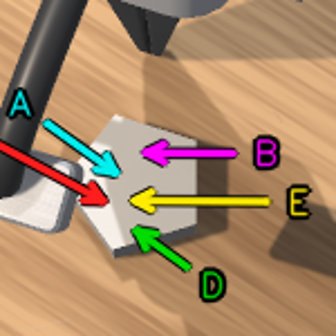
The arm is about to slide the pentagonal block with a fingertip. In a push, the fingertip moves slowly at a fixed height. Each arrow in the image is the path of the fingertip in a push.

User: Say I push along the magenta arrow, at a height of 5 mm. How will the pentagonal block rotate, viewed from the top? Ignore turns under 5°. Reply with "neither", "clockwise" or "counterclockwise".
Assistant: counterclockwise
